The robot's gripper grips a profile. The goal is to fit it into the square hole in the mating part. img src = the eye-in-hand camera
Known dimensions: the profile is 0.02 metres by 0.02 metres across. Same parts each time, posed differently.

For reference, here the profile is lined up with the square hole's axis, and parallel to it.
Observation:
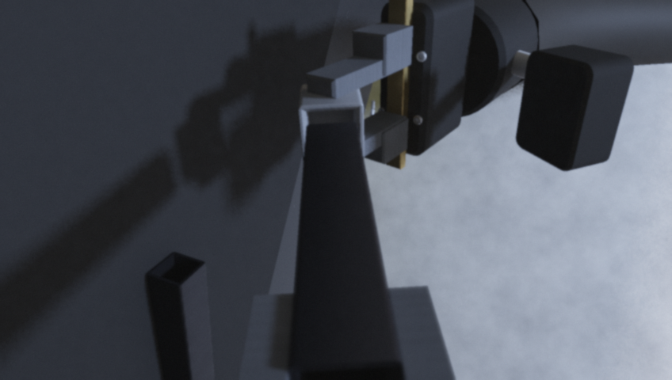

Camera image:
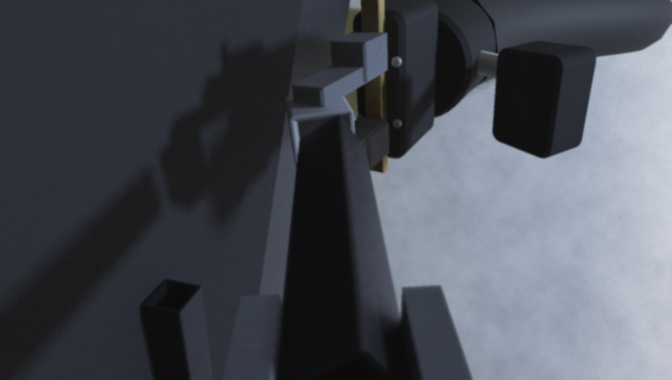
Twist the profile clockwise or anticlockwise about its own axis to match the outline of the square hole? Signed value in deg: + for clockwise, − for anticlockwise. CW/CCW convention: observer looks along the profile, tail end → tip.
30
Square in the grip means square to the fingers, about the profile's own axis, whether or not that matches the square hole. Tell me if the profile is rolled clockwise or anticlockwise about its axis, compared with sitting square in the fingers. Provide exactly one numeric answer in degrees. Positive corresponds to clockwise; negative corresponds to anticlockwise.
-31
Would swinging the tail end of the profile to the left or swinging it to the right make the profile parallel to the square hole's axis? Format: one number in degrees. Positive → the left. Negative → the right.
-8
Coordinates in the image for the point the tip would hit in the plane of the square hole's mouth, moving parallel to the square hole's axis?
[328, 135]

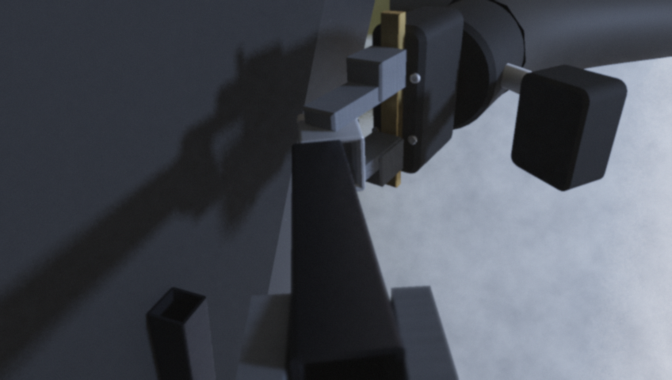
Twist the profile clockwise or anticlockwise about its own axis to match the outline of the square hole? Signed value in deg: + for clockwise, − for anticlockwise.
-1
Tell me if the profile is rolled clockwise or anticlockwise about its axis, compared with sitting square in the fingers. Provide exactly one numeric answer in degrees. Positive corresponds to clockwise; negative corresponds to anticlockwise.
0
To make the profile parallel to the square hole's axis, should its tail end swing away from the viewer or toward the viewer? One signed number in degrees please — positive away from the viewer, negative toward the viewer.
6
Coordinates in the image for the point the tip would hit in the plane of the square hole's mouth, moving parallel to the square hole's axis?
[318, 162]

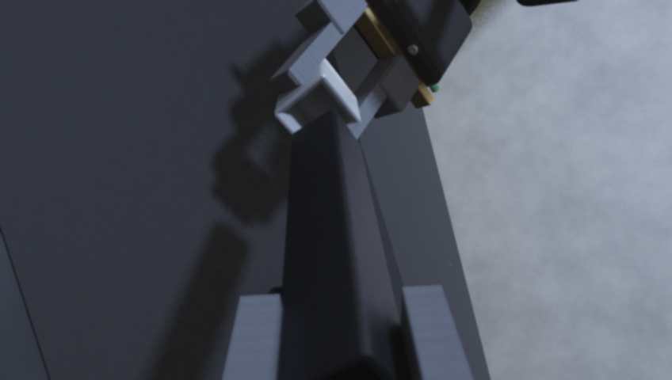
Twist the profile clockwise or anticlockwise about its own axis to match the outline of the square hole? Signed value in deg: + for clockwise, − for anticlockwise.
-5
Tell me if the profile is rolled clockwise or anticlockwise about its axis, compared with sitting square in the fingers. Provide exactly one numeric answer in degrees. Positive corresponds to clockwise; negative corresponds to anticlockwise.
-30
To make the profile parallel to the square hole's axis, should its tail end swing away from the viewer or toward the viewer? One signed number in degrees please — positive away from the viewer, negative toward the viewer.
-2
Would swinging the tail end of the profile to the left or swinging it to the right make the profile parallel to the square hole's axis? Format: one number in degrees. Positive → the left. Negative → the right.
2
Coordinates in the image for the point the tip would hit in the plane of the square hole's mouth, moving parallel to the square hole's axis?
[326, 128]

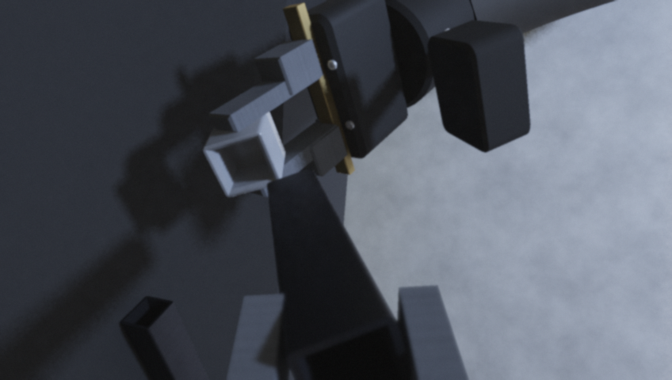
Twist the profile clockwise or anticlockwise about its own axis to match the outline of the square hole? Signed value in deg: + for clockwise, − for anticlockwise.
-1
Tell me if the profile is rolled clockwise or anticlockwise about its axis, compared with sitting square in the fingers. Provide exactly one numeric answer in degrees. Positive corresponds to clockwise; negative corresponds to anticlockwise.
-14
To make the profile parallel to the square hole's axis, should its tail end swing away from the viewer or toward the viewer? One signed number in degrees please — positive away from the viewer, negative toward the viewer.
17
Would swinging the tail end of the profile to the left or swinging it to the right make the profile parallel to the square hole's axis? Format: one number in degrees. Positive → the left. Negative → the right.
5
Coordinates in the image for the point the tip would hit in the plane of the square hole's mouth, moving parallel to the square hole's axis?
[298, 179]

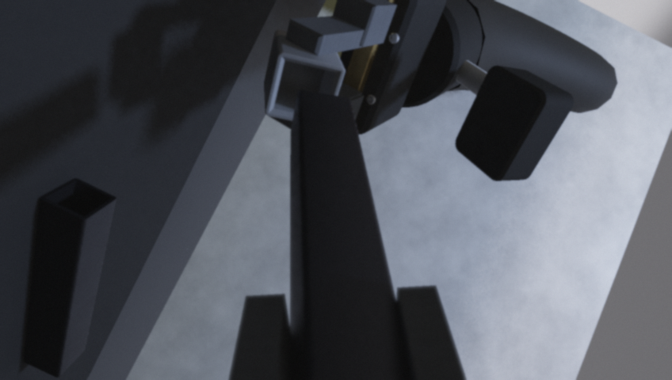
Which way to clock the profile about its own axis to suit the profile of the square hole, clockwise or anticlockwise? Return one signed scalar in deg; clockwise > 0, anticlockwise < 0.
5
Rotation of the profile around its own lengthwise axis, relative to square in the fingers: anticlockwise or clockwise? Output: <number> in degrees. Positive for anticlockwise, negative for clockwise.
-15
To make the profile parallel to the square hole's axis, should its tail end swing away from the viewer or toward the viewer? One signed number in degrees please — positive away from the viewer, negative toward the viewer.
-2
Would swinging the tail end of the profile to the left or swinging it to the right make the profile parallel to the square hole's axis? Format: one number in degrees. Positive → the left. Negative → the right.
-5
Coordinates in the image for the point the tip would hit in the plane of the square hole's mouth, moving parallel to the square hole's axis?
[316, 102]

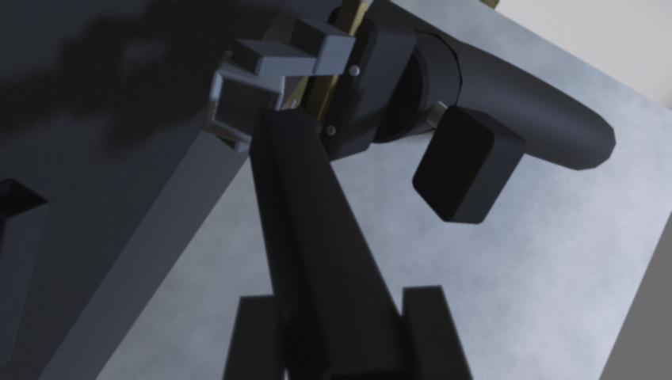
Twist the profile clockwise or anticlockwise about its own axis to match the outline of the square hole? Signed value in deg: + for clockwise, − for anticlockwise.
2
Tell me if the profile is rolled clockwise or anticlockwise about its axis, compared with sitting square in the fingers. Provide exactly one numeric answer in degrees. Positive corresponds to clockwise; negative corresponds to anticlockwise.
21
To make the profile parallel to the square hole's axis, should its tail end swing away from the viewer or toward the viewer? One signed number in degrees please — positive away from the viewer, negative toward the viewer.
-1
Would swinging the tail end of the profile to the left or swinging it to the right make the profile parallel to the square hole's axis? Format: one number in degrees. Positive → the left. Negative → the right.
11
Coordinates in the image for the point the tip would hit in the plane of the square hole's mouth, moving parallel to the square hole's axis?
[279, 126]

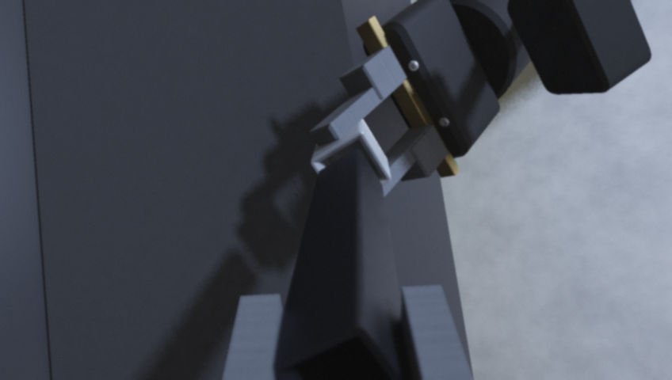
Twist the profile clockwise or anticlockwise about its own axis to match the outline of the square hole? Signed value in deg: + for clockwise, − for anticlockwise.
0
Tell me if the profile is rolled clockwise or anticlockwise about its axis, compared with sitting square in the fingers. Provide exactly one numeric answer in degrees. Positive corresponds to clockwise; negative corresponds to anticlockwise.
-29
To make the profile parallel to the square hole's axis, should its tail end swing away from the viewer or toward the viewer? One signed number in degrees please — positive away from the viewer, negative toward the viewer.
0
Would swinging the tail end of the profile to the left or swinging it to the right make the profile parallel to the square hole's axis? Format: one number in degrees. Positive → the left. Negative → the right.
0
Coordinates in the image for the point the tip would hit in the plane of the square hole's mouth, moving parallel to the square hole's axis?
[350, 171]
